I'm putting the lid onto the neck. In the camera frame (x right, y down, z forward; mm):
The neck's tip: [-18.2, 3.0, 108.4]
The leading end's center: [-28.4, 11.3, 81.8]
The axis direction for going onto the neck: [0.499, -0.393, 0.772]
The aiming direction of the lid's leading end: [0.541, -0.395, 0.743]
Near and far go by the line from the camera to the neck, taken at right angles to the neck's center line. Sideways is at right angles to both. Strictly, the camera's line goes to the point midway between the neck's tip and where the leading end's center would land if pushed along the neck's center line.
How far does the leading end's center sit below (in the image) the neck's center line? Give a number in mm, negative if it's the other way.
-0.6
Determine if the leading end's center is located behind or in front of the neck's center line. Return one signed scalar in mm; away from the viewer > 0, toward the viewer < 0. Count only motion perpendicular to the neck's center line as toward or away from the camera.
-6.7
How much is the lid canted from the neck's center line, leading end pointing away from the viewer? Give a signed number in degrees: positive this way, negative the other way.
-3
